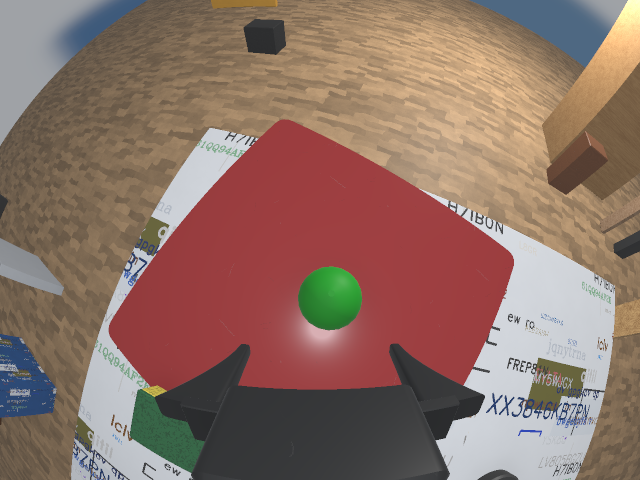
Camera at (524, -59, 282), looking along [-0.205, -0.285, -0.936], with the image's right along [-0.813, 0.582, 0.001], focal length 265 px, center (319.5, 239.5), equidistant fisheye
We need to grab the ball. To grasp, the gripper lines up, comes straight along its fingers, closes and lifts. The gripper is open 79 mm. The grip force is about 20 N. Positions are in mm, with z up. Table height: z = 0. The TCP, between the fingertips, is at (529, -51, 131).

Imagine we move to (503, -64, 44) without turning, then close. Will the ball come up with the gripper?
No.

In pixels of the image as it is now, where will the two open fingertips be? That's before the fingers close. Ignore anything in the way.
(290, 317) and (378, 315)

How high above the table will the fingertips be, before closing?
44 mm
